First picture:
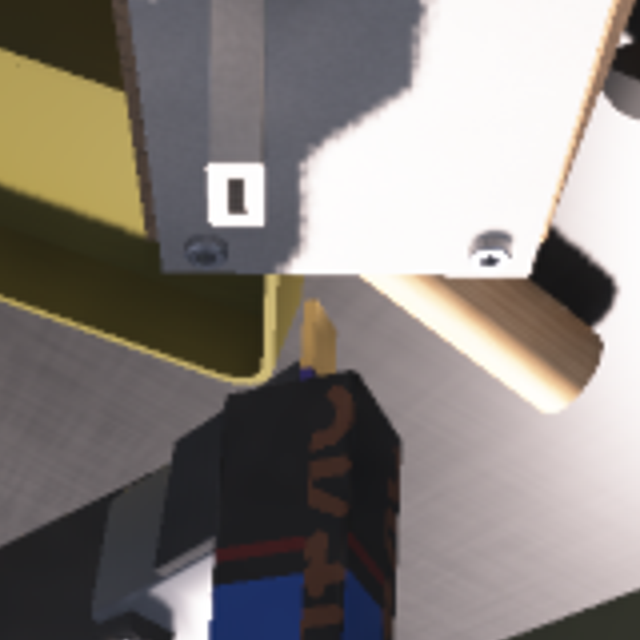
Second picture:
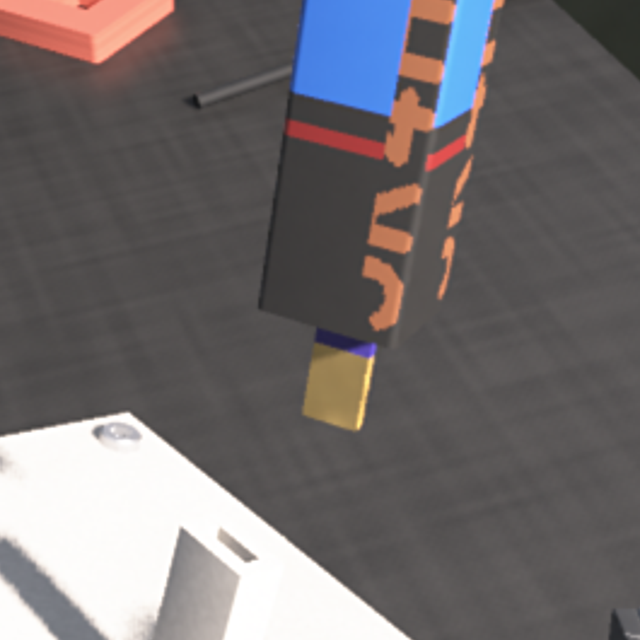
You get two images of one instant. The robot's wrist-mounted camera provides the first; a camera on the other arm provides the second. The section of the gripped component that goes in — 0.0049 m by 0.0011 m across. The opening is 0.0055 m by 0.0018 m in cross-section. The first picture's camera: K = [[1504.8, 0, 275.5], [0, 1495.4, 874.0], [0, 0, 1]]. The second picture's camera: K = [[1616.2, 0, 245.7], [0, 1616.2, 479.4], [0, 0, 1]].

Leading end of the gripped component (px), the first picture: (321, 315)
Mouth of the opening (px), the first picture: (236, 196)
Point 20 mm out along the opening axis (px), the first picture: (233, 411)
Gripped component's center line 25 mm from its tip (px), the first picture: (306, 581)
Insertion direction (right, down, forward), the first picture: [0.01, -0.99, 0.17]
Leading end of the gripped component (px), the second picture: (331, 420)
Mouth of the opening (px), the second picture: (231, 543)
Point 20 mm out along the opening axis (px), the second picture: (289, 329)
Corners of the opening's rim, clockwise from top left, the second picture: (203, 528), (219, 524), (261, 559), (245, 563)
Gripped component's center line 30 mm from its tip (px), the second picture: (394, 59)
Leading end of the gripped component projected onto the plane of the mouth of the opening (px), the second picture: (299, 529)
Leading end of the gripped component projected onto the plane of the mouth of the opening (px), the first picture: (321, 200)
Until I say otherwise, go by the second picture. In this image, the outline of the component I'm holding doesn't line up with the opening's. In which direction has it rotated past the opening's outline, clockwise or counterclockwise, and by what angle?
Counterclockwise, 24°.
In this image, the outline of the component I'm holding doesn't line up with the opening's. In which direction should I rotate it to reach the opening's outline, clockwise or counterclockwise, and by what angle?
Clockwise, 24°.
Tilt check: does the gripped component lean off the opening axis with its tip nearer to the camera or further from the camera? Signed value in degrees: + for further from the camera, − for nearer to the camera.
-1
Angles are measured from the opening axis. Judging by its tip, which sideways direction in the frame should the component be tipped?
Left
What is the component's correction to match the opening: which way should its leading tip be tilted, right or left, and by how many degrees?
Left, 6 degrees
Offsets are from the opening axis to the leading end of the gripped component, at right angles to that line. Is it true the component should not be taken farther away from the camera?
Yes
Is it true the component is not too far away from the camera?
No
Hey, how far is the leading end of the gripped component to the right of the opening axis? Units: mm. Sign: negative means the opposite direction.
5.2
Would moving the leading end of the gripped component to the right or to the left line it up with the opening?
Left
